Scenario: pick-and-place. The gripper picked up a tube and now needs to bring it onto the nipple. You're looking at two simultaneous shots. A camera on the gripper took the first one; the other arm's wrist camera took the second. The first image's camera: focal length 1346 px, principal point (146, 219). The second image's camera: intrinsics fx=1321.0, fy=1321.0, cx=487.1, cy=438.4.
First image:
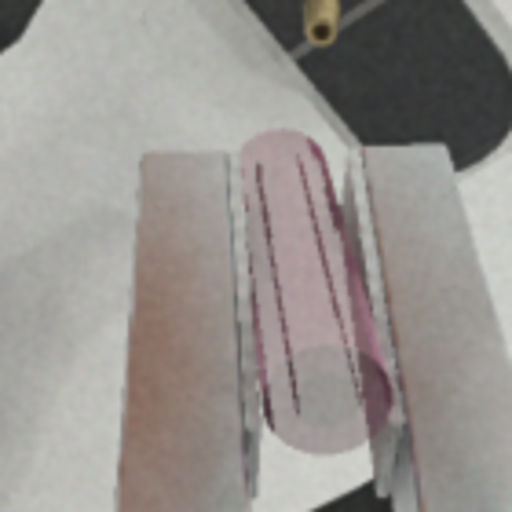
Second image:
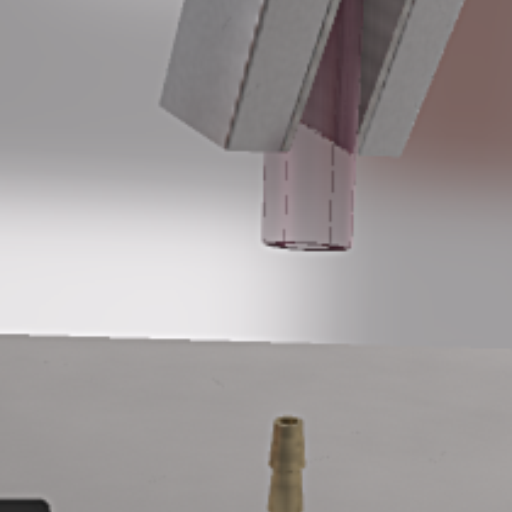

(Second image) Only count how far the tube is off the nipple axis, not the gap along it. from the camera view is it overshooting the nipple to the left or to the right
to the right

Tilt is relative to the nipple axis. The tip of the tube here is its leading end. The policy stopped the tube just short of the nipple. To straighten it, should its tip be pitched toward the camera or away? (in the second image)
Its tip should be pitched away from the camera.

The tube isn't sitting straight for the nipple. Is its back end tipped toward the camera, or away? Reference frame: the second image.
Away

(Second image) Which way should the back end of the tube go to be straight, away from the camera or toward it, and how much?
Toward the camera, 9 degrees.

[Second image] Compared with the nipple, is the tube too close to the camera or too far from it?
Too close

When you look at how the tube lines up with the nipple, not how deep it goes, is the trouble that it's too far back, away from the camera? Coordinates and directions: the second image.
No

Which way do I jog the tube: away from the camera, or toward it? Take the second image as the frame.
away
